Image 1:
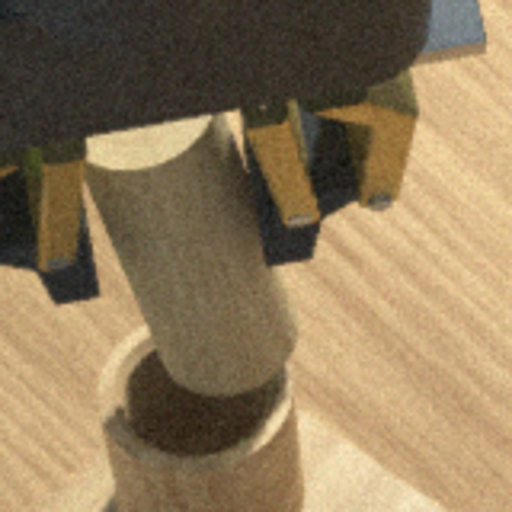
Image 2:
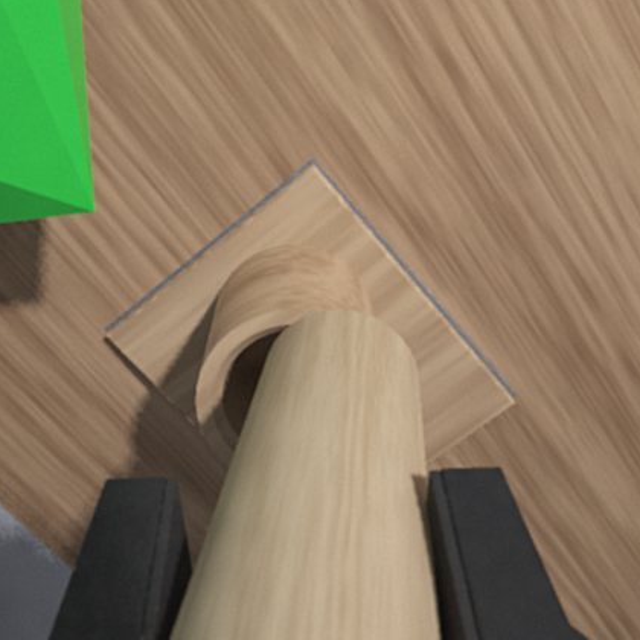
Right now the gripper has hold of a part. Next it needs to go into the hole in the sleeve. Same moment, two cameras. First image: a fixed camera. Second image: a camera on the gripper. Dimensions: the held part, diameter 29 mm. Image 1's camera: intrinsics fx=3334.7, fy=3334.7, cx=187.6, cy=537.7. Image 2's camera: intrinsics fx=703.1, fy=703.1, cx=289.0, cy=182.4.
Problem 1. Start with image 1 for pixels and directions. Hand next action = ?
Swing the part's tail end 8° right, pivoting on its tip. Shift the part 8.4 mm left and 8.0 mm towards the camera. Then push it straight in.
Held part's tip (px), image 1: (229, 335)
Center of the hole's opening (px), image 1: (194, 389)
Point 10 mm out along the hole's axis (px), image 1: (190, 361)
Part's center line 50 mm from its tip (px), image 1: (171, 188)
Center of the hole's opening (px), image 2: (295, 402)
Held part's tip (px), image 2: (341, 380)
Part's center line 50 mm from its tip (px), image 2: (313, 595)
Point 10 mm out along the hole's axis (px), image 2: (296, 431)
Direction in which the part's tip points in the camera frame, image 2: [0.14, -0.24, 0.96]
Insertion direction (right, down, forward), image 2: [0.00, -0.24, 0.97]
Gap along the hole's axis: 5.7 mm
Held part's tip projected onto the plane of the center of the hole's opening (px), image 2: (338, 365)
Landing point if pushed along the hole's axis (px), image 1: (231, 351)
